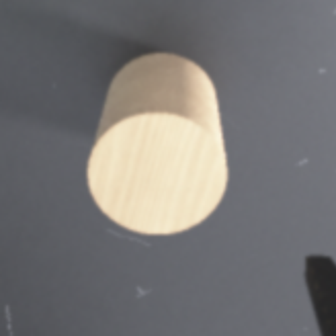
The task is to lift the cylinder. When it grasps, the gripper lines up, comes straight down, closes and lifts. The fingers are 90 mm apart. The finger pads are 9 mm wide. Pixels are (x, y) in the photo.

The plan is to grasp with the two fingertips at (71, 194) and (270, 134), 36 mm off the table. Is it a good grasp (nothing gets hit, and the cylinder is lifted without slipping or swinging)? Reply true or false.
true
